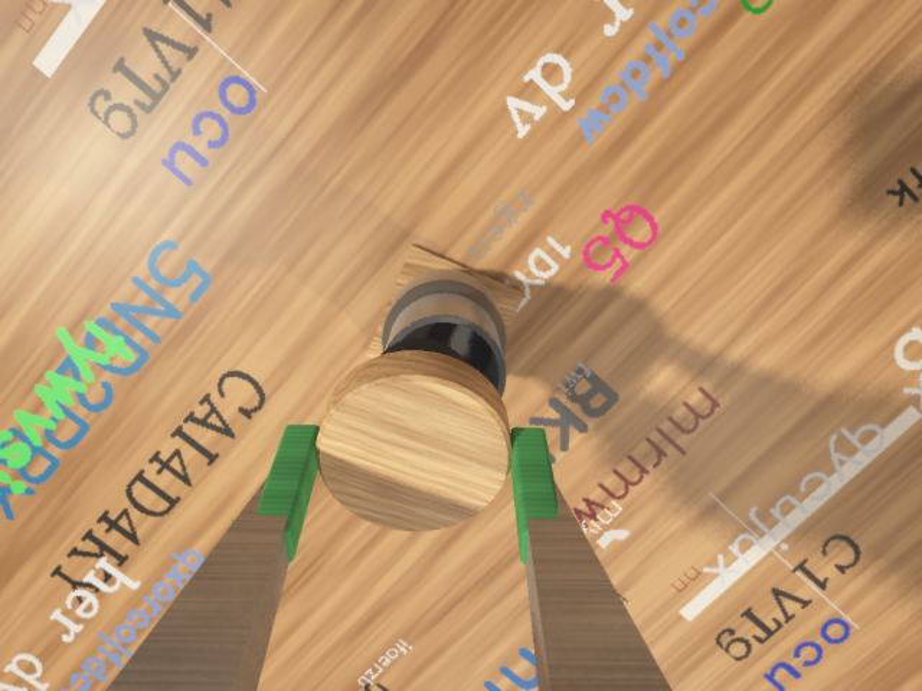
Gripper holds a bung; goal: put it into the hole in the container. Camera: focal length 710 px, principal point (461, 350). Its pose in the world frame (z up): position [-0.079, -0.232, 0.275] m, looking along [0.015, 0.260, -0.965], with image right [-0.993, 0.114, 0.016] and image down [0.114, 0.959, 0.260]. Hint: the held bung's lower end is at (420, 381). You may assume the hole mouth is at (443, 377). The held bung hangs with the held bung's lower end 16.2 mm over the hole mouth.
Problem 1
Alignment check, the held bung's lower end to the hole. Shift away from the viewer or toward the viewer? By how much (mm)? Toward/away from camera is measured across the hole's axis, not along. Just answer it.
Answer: Away, 3.3 mm
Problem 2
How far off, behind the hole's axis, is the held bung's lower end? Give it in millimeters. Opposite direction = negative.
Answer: -3.3
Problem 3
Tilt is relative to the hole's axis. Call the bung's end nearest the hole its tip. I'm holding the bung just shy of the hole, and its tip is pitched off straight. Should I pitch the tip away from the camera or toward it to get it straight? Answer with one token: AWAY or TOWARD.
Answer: AWAY
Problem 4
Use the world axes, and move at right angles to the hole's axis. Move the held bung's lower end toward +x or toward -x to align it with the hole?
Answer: -x
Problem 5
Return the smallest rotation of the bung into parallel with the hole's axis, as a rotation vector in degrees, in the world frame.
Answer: [14, -2, 0]
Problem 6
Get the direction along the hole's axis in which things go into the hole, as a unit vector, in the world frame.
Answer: [0.00, 0.00, -1.00]
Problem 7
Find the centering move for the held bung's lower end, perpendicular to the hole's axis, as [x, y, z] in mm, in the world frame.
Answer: [-5.4, 4.4, 0.0]
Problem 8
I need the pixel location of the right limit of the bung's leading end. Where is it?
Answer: (469, 384)
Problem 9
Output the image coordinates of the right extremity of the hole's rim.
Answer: (499, 381)
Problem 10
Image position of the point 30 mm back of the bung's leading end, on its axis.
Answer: (414, 449)
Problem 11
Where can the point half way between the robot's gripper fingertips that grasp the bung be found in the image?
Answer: (415, 440)
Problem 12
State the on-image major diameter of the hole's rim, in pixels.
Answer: 112 px
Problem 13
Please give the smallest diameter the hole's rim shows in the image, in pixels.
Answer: 107 px
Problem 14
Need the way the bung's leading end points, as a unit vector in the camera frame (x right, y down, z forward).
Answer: [-0.01, -0.49, 0.87]
